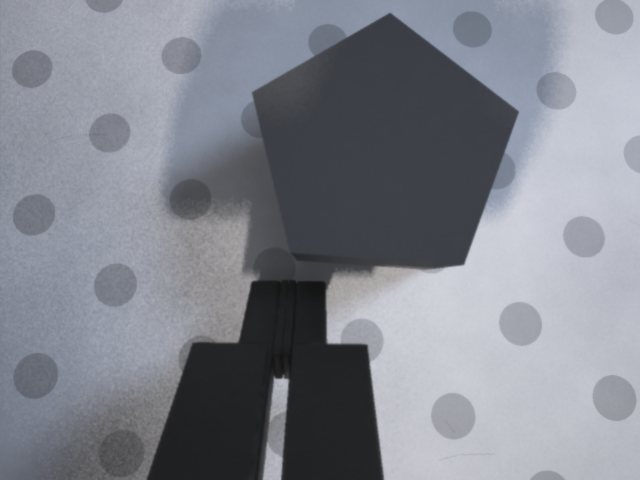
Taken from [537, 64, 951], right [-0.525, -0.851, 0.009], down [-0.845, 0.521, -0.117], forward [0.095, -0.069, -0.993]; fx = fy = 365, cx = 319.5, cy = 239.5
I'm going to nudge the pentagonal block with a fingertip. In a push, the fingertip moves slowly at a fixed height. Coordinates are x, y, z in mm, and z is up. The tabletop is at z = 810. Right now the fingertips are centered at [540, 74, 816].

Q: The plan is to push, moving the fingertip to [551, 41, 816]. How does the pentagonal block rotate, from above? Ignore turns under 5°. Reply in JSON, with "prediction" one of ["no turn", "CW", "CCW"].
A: {"prediction": "no turn"}

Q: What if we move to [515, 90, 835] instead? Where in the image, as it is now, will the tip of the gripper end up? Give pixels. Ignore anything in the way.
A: [280, 388]

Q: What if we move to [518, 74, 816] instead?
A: [320, 343]

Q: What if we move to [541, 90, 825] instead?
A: [246, 314]
